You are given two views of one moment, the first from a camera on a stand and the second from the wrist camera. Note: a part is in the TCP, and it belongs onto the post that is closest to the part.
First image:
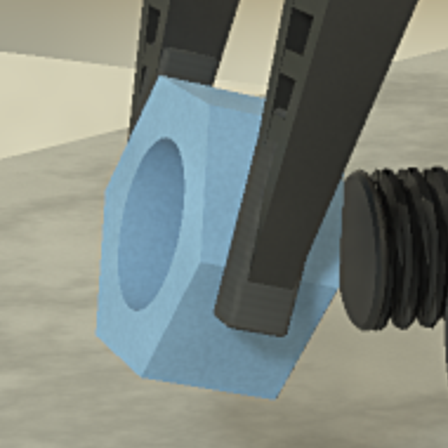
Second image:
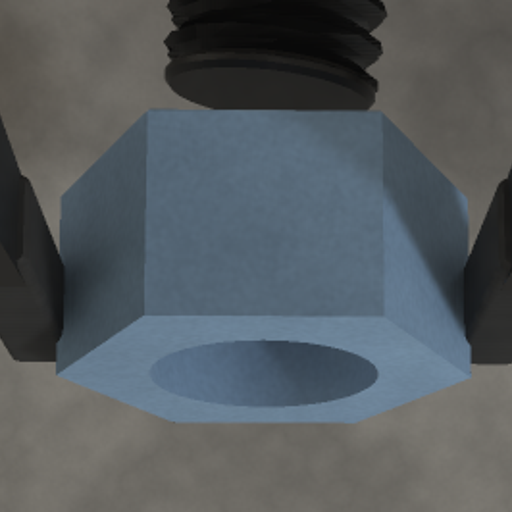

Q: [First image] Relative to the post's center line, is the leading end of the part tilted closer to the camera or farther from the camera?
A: farther
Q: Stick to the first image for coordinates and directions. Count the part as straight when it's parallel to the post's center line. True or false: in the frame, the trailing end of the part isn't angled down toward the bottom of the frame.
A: True
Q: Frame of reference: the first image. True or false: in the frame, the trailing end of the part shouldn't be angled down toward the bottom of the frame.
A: False
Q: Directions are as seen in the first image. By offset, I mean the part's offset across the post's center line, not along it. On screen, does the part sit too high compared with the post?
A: Yes
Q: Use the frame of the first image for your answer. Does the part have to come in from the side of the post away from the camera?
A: No
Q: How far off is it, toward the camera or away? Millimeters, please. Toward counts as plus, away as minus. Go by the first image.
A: +0.8 mm
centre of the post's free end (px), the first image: (354, 251)
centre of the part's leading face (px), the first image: (283, 249)
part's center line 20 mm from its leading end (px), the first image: (153, 224)
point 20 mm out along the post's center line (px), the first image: (218, 258)
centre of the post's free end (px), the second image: (269, 96)
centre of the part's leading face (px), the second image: (264, 195)
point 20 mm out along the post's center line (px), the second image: (250, 282)
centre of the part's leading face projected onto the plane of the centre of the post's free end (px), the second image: (274, 95)
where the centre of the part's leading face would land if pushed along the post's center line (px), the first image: (355, 246)
